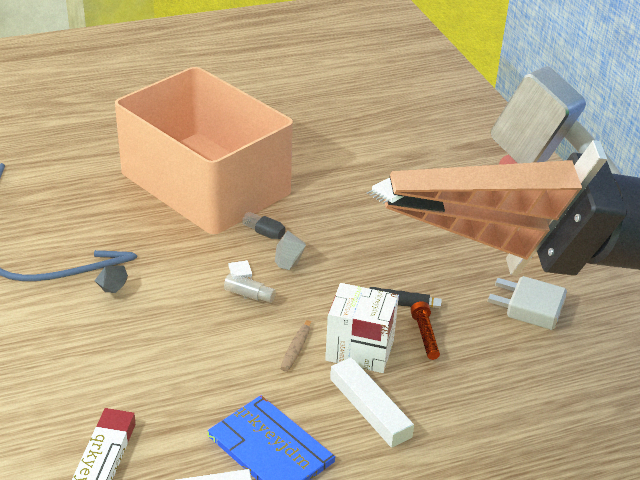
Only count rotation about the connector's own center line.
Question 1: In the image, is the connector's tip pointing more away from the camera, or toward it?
toward
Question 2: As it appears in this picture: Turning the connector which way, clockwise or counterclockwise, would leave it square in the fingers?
clockwise
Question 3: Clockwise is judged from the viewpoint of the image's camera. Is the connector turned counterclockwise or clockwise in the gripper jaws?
counterclockwise
